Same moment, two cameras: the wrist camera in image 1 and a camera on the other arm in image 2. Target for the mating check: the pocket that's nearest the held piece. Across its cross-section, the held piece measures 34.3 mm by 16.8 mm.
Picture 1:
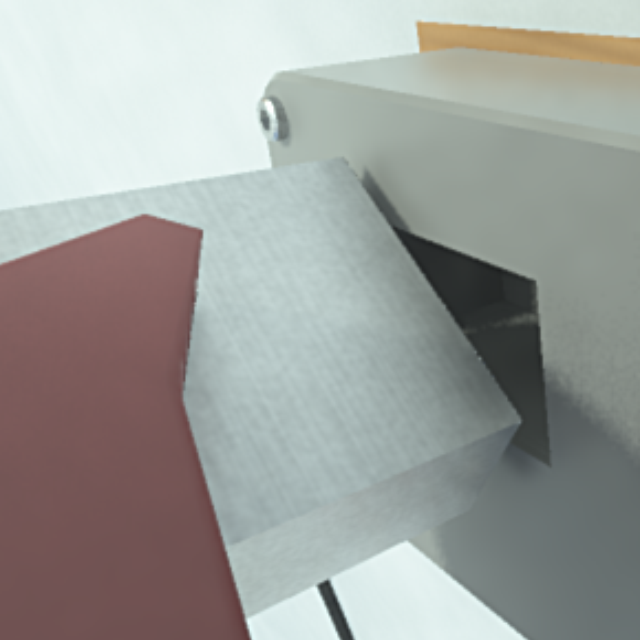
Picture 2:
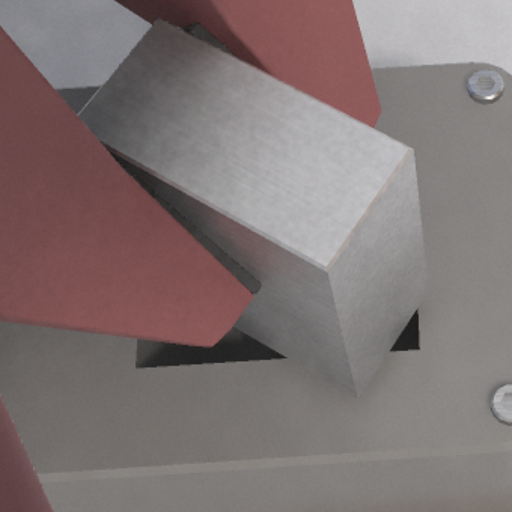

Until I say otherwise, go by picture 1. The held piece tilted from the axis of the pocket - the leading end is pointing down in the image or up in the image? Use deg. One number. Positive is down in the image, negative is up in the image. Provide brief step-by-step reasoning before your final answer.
Leading end at (408, 331)
20 mm back along its center line: (207, 394)
If it were straight, that would be at (209, 403)
The difference has a component of 9.8 px up in the image
At about 11.47 px/mm, that's 9.8 / 11.47 = 0.9 mm
Its back end leans asin(0.9 / 20) = 3° that way, so its leading end points down in the image
Answer: +3
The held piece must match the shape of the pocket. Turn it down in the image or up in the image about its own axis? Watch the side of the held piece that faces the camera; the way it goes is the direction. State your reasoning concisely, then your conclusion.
Across its leading end, its midline runs from (332, 213) to (497, 466)
Matched to the pocket, that would run from (329, 289) to (511, 384)
So it's rolled about 34° down in the image
Answer: Up
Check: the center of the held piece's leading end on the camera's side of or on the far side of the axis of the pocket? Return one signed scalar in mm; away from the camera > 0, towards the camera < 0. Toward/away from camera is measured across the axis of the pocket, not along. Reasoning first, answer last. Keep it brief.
Picture 1: leading end at (408, 331), pocket at (432, 323)
Picture 2: leading end at (282, 281), pocket at (278, 292)
Let g be the gap along the axis, d the offset away from picture 1's camera, and s the offset downward in picture 1
s ≈ 0.0 mm
In picture 1 it looks 2.5 mm out along the axis: 0.89 g + 0.46 d = 2.5
In picture 2 it looks 0.9 mm across the axis (right is positive): 0.98 d - 0.21 s = 0.9
Solving: g = 2.3 mm, d = 0.9 mm
Answer: +0.9
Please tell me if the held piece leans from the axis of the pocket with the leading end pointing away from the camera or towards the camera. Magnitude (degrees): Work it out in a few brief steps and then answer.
Leading end at (408, 331)
20 mm back along its center line: (207, 394)
If it were straight, that would be at (209, 403)
The difference has a component of 1.4 px towards the camera
At about 2.99 px/mm, that's 1.4 / 2.99 = 0.5 mm
Its back end leans asin(0.5 / 20) = 1° that way, so its leading end points away from the camera
Answer: Away, 1 degree
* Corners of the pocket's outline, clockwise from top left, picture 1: (334, 203), (536, 280), (551, 467), (359, 352)
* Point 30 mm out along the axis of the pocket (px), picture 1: (115, 438)
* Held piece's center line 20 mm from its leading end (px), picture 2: (261, 213)
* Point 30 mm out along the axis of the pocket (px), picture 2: (246, 176)
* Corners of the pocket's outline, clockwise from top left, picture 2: (144, 238), (413, 220), (419, 349), (135, 368)
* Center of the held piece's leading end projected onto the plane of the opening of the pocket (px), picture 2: (284, 289)
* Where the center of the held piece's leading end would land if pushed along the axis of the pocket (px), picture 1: (428, 323)
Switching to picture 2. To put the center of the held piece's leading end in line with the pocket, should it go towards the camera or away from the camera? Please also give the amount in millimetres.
Towards, 0.1 mm
